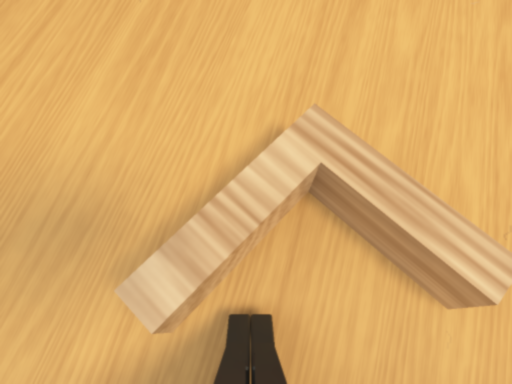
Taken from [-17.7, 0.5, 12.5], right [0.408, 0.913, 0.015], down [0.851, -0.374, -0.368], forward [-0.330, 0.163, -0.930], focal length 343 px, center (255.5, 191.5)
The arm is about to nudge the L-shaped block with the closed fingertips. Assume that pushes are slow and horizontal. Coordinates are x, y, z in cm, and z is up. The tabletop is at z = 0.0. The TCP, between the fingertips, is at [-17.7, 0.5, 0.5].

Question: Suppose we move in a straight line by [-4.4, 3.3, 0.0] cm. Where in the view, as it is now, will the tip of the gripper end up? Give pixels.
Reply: [283, 178]

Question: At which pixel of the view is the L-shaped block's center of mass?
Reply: [310, 218]

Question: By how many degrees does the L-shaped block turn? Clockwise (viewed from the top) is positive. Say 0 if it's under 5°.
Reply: 26
